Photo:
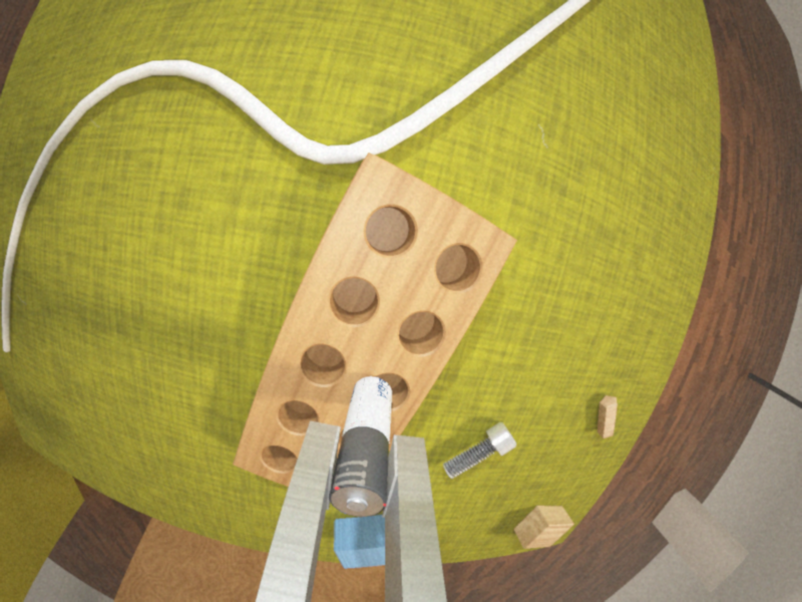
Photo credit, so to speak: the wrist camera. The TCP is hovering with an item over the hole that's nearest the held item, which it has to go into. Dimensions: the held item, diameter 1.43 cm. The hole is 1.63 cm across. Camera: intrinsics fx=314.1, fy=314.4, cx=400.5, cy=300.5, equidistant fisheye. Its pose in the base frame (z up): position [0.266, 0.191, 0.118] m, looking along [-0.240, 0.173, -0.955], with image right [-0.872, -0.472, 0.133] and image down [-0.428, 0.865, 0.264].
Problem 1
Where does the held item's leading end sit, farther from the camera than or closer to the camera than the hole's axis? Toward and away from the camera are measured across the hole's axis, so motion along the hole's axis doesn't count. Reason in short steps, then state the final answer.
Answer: Tip at [372, 392], hole at [387, 393]
Gap along the axis ≈ 1.0 mm
Pushed straight in, it lands at [372, 391]
Its miss has a component of 3.9 px closer to the camera
Scale that way ≈ 2.23 px/mm
Offset = 3.9 / 2.23 = 1.7 mm
=> Closer
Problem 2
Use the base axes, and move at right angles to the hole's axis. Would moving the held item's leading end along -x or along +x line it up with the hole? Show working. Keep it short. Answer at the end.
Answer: Move right ≈ 5.5 mm, along [-0.83, -0.55, 0.00]
Move farther from the camera ≈ 1.8 mm, along [-0.55, 0.83, 0.00]
x: 5.5 × -0.83 + 1.8 × -0.55 = -5.6 mm
=> -x
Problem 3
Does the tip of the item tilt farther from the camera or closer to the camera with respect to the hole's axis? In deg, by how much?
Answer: 1° closer
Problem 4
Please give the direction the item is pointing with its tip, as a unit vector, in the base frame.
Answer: [-0.10, -0.10, -0.99]
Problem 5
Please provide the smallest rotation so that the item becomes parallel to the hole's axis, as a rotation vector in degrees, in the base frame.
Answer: [6, -6, 0]
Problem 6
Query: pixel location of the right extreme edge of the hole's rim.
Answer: [408, 390]
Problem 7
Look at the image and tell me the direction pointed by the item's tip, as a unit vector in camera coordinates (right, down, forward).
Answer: [0.00, -0.30, 0.95]
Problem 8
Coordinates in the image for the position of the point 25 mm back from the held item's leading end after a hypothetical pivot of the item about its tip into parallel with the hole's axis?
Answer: [377, 435]
